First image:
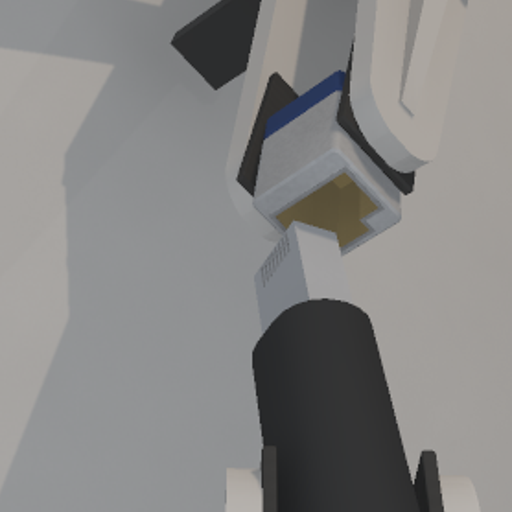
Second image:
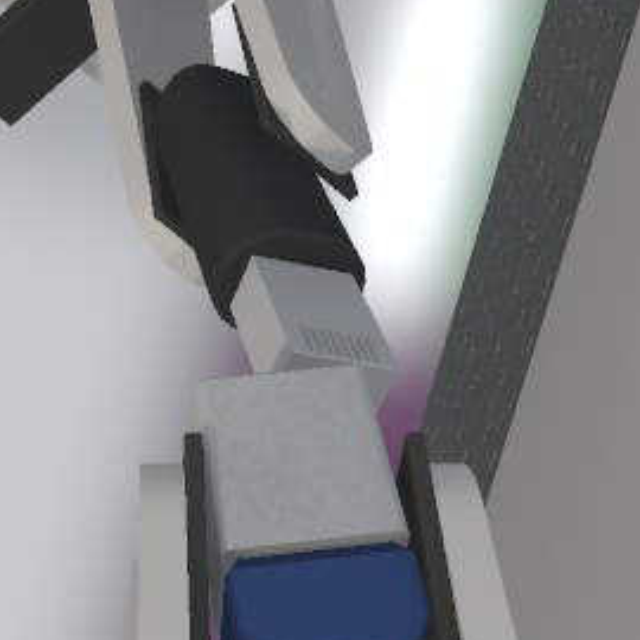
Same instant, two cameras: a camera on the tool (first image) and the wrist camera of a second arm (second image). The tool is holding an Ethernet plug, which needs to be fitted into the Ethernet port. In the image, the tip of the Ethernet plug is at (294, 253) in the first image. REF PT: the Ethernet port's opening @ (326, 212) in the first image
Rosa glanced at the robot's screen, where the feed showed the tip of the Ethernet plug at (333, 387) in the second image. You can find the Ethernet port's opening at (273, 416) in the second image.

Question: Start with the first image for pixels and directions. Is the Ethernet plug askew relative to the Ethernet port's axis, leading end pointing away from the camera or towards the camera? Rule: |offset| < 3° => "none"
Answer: Towards
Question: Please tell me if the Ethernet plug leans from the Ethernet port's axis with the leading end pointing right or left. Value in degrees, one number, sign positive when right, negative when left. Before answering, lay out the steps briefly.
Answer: Leading end at (294, 253)
30 mm back along its center line: (331, 444)
If it were straight, that would be at (275, 419)
The difference has a component of 57.7 px right
At about 8.83 px/mm, that's 57.7 / 8.83 = 6.5 mm
Its back end leans asin(6.5 / 30) = 13° that way, so its leading end points left
So: -13
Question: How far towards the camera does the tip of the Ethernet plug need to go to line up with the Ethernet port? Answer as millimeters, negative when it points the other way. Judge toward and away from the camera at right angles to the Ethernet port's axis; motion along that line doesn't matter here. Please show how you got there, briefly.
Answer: The first image: leading end at (294, 253), Ethernet port at (326, 212)
The second image: leading end at (333, 387), Ethernet port at (273, 416)
Let g be the gap along the axis, d the offset away from the first image's camera, and s the offset to the right in the first image
s ≈ -3.9 mm
In the first image it looks 6.0 mm out along the axis: 0.58 g + 0.81 d + 0.02 s = 6.0
In the second image it looks 1.5 mm out along the axis: 0.85 g - 0.44 d - 0.29 s = 1.5
Solving: g = 3.2 mm, d = 5.2 mm
So: +5.2
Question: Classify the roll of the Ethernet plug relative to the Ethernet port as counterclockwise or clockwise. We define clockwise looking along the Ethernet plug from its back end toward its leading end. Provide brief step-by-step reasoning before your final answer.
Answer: Across its leading end, its midline runs from (265, 245) to (321, 261)
Matched to the Ethernet port, that would run from (273, 238) to (314, 268)
So it's rolled about 22° counterclockwise
So: Counterclockwise
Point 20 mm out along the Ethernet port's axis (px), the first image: (319, 309)
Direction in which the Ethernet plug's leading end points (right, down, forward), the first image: [-0.10, -0.59, 0.80]
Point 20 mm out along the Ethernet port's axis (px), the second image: (237, 245)
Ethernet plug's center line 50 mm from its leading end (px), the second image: (216, 118)
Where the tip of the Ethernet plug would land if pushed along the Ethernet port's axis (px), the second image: (340, 415)
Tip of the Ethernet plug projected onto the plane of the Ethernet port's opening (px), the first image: (295, 239)
